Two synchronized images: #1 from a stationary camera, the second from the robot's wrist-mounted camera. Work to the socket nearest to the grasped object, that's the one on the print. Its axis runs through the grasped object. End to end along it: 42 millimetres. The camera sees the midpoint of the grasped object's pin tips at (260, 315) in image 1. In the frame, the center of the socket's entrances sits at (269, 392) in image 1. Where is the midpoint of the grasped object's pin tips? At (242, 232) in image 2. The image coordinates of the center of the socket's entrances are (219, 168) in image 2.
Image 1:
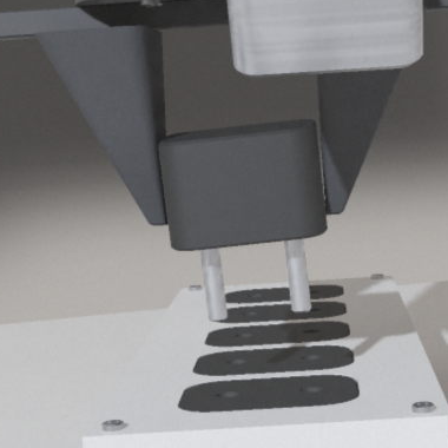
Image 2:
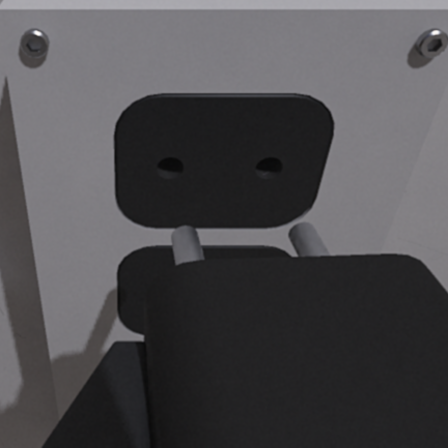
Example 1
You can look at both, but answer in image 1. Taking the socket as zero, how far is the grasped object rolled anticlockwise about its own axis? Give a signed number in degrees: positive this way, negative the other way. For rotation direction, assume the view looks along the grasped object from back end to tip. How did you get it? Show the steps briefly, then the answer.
Across its tip, its midline runs from (209, 321) to (311, 310)
Matched to the socket, that would run from (209, 321) to (311, 310)
So it's rolled about 0°
=> 0

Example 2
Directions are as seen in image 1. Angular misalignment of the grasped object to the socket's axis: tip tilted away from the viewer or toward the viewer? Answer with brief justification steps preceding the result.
If it were straight, the grasped object would be seen about 81° from end-on
It's seen about 77° from end-on
Its back end leans 81 - 77 = 4° toward the viewer, so its tip points away from the viewer
=> Away

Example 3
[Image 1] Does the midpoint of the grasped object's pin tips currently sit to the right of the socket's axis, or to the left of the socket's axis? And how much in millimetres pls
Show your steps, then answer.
Tip at (260, 315), socket at (269, 392)
Gap along the axis ≈ 17.6 mm
Pushed straight in, it lands at (265, 392)
Its miss has a component of 4.3 px to the left
Scale that way ≈ 4.41 px/mm
Offset = 4.3 / 4.41 = 1.0 mm
=> 1.0 mm left

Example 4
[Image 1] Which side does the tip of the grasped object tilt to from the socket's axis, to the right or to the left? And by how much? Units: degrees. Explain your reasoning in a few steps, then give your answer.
Tip at (260, 315)
30 mm back along its center line: (244, 184)
If it were straight, that would be at (251, 183)
The difference has a component of 6.6 px to the left
At about 4.46 px/mm, that's 6.6 / 4.46 = 1.5 mm
Its back end leans asin(1.5 / 30) = 3° that way, so its tip points to the right
=> 3° right
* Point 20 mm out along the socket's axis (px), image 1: (263, 304)
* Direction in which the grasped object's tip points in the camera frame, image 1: [0.11, 0.99, 0.11]
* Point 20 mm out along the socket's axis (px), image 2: (239, 243)
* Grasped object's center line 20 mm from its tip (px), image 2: (282, 337)
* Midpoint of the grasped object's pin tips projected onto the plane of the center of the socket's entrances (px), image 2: (224, 167)
